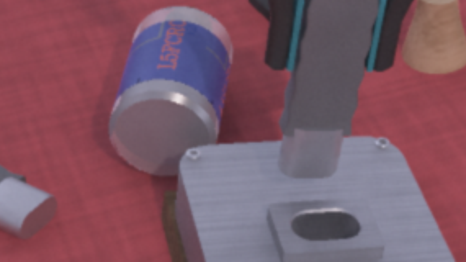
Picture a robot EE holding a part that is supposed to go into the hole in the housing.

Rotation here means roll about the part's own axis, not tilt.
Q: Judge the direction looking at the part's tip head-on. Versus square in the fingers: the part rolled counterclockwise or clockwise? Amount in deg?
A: 4 degrees clockwise

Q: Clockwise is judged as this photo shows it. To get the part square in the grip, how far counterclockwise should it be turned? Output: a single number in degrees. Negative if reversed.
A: -4
